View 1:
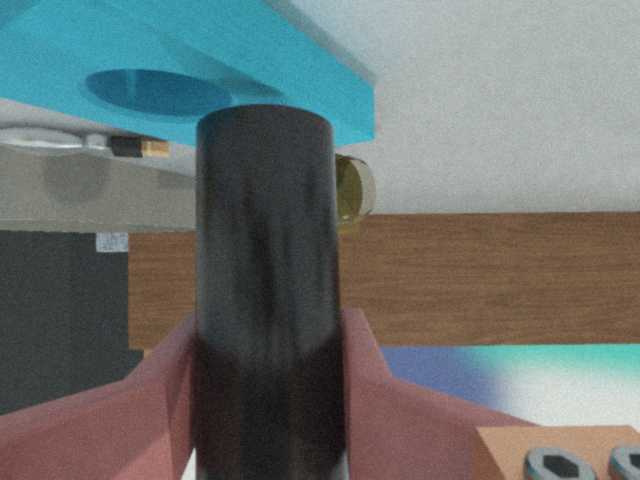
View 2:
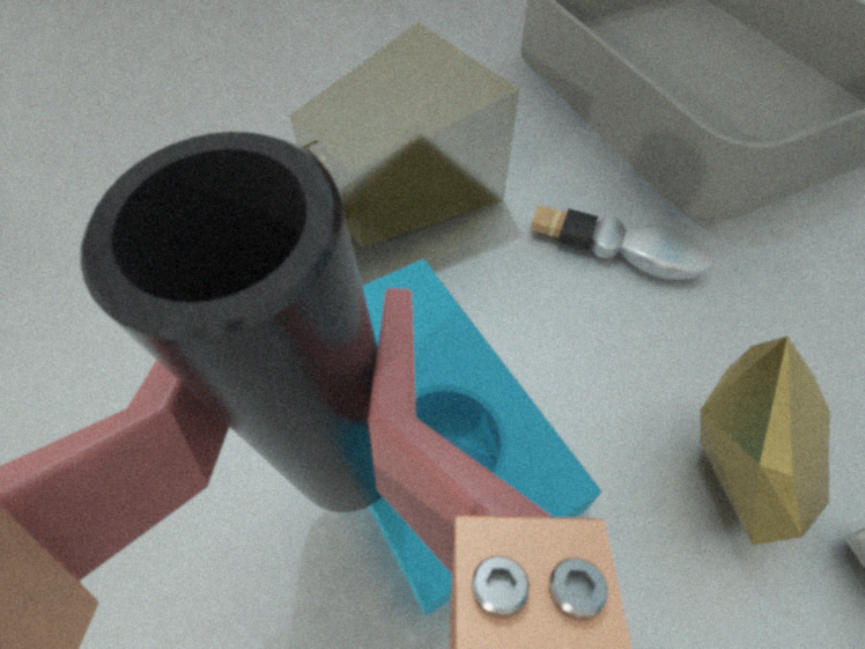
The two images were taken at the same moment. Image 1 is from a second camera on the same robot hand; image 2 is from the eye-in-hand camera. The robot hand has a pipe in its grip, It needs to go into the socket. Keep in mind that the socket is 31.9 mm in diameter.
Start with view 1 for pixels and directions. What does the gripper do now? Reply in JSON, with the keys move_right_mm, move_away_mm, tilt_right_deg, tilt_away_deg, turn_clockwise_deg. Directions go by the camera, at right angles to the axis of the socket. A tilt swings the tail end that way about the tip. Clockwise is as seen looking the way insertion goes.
{"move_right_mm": -22.1, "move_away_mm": 15.4, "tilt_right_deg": 0, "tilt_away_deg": 6, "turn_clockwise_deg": 0}
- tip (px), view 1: (266, 134)
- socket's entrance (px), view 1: (163, 101)
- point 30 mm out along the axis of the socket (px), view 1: (163, 229)
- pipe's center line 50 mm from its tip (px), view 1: (271, 379)
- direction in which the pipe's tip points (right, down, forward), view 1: [-0.03, -0.99, 0.12]
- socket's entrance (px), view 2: (445, 438)
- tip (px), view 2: (347, 455)
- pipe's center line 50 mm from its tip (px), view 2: (303, 379)
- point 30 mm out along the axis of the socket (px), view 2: (447, 389)
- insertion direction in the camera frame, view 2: [0.00, 0.56, 0.83]
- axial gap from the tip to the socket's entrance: 10.7 mm
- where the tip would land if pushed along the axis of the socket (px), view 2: (352, 469)
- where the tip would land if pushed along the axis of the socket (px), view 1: (265, 83)
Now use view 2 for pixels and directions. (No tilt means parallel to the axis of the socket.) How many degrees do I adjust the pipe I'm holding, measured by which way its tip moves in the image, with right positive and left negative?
-2°
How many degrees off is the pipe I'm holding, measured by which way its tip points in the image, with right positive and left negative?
2°
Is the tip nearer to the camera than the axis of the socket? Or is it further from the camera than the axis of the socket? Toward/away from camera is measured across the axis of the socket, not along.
nearer
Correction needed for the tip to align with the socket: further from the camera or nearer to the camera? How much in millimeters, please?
further, 4.8 mm
